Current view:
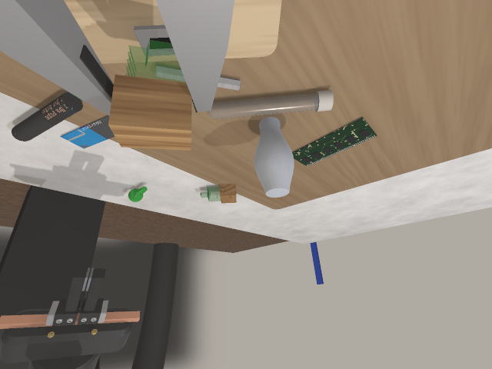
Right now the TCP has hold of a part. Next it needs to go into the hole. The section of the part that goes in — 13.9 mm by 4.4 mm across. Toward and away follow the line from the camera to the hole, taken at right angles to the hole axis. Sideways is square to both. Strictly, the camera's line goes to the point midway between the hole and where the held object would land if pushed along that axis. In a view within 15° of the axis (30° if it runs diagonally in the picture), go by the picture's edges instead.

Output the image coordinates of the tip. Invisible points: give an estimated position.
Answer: [160, 45]

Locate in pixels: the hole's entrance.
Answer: [162, 43]

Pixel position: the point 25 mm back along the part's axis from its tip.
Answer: [158, 85]

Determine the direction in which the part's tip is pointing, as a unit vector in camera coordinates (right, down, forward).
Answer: [-0.06, -0.95, 0.30]

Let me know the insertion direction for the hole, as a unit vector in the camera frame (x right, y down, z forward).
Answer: [-0.06, -0.90, 0.42]

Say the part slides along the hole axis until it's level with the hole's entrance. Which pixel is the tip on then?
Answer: [163, 31]

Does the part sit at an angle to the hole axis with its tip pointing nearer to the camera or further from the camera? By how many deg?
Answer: 7° nearer

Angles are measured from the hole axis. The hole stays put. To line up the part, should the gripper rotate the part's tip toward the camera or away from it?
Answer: Rotate the tip 7° away from the camera.

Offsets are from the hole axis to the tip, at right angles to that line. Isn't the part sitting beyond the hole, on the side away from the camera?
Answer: No

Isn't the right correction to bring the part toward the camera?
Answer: No

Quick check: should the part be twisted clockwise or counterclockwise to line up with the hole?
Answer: counterclockwise

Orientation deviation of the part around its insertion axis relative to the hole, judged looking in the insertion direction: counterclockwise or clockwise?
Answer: clockwise
